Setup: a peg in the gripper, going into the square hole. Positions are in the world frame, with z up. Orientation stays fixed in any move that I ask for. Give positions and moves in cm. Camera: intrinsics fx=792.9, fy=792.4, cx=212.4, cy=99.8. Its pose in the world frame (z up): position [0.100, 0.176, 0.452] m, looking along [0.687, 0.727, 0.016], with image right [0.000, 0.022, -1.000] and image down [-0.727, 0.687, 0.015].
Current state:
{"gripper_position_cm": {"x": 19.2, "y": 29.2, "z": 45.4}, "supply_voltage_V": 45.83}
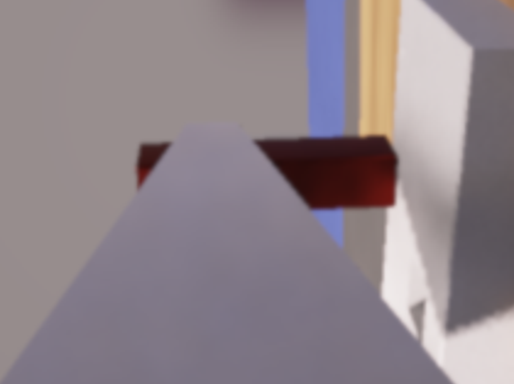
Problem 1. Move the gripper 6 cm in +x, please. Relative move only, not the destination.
{"x": 6.0, "y": 0.0, "z": 0.0}
